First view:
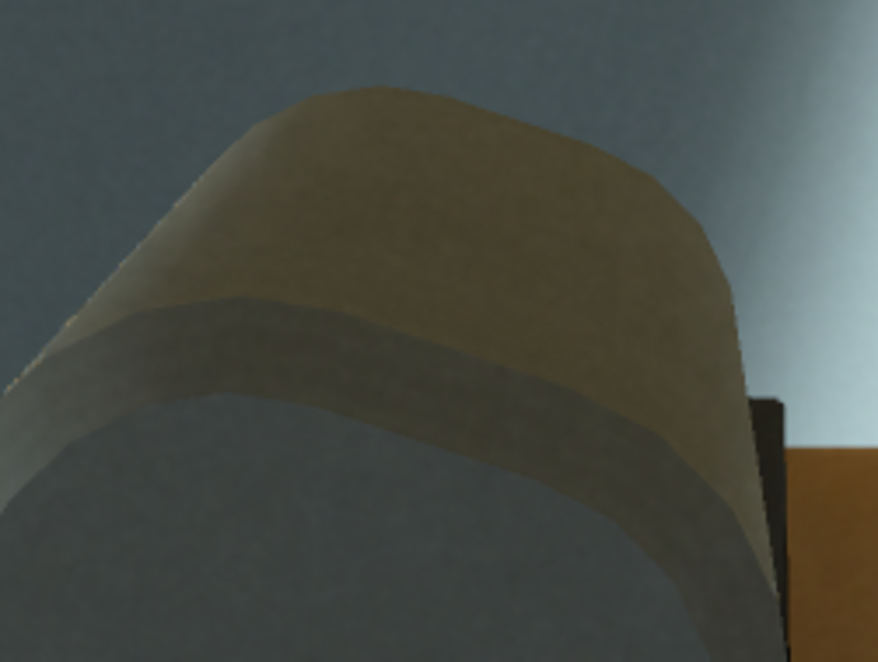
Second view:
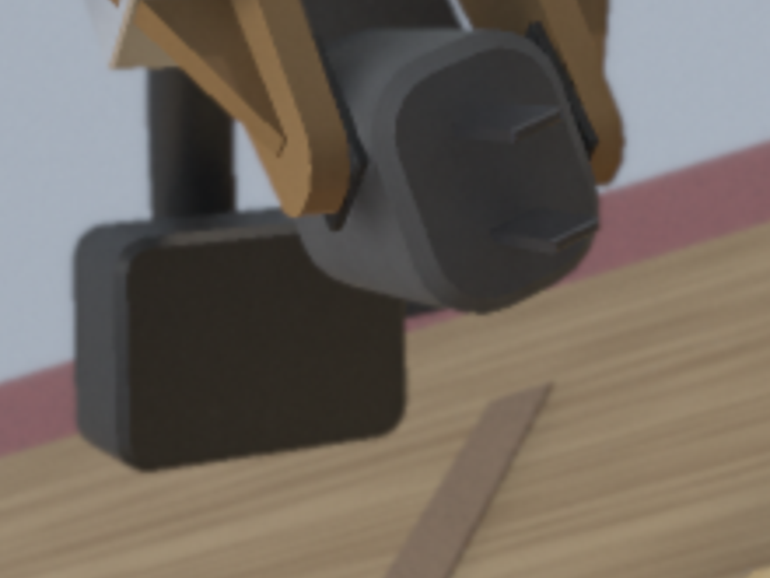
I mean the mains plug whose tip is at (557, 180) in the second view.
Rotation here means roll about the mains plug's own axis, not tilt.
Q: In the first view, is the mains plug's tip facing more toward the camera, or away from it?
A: Away
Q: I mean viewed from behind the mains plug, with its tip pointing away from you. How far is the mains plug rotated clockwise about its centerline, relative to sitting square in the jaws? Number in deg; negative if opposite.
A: +19
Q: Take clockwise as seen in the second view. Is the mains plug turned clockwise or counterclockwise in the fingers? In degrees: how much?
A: 19 deg counterclockwise
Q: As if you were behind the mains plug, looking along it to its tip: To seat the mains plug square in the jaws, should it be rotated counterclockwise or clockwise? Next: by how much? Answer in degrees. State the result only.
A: 19 deg counterclockwise
